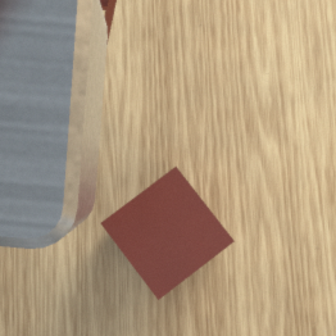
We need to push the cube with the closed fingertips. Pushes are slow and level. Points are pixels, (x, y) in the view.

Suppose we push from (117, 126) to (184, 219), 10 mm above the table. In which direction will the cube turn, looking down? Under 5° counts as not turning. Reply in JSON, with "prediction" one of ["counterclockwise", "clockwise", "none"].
{"prediction": "clockwise"}
